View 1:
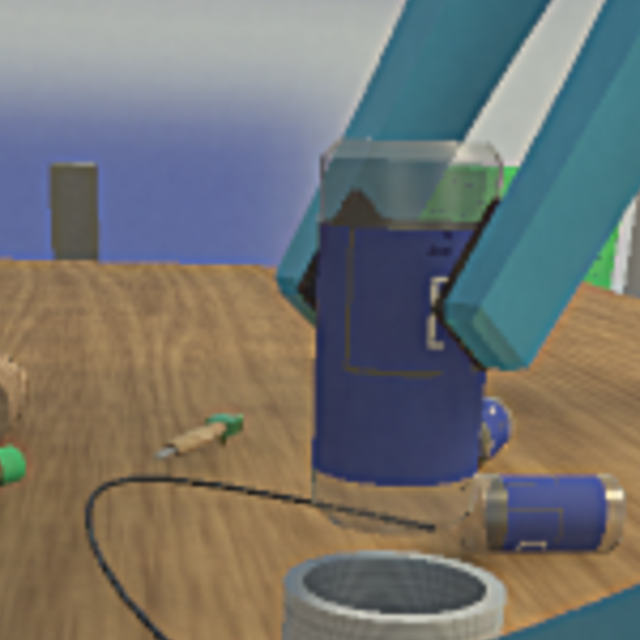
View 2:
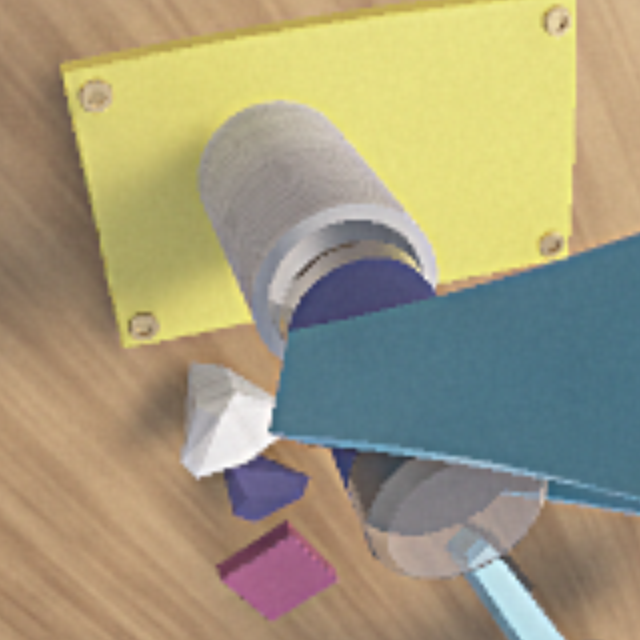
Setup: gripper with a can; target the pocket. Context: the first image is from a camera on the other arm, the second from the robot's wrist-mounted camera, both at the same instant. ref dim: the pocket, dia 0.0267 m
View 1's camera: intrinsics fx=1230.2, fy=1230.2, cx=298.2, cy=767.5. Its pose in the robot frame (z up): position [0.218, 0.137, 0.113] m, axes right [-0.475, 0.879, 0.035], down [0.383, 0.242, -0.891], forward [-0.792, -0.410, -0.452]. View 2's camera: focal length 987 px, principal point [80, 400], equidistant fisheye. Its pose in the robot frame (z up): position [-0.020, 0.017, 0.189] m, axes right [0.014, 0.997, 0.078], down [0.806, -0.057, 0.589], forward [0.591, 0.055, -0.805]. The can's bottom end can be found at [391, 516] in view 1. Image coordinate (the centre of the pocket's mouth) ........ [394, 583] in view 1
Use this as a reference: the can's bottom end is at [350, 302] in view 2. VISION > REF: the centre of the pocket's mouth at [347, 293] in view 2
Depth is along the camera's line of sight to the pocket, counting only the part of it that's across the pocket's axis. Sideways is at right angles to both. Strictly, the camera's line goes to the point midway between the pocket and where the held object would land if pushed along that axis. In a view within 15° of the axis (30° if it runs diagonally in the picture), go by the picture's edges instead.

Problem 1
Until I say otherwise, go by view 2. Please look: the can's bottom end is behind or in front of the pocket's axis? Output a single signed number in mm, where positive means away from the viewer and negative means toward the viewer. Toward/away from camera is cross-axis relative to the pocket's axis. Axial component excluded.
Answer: -4.5
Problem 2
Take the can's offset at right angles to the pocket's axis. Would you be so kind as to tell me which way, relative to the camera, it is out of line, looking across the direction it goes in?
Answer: Toward the camera
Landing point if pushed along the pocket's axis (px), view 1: [387, 573]
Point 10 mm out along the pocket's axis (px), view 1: [399, 515]
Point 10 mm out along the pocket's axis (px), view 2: [366, 325]
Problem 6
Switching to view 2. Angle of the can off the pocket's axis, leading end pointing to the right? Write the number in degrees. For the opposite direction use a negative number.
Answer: 1
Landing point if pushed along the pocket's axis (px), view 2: [333, 274]
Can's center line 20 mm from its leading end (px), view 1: [399, 373]
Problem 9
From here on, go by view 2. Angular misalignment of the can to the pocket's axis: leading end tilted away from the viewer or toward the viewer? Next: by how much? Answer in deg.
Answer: 0°
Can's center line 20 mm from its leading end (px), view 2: [391, 377]
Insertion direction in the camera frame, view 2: [-0.08, -0.59, 0.80]
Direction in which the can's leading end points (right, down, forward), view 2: [-0.07, -0.60, 0.80]
